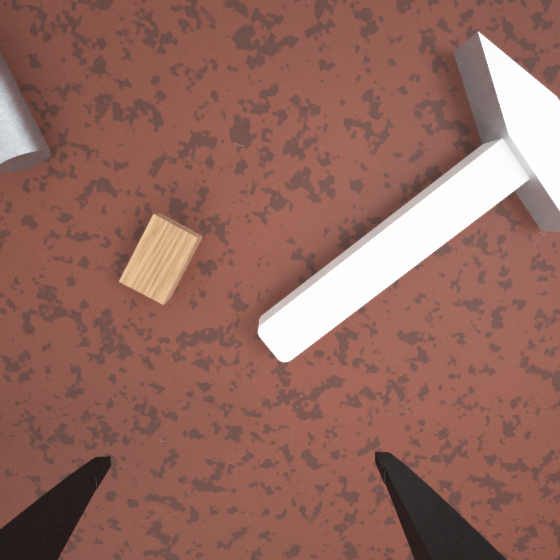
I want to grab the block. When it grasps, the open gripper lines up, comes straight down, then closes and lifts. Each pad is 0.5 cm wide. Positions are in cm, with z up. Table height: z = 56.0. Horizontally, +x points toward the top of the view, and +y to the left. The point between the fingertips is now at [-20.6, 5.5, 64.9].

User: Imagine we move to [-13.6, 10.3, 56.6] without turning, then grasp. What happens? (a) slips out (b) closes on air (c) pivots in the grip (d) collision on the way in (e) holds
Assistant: e

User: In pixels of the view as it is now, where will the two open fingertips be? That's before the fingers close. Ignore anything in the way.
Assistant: [65, 260] and [257, 259]

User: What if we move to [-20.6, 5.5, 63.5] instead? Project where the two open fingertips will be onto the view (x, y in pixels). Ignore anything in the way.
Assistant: [121, 442] and [367, 439]

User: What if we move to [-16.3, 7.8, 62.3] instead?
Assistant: [71, 337] and [311, 335]
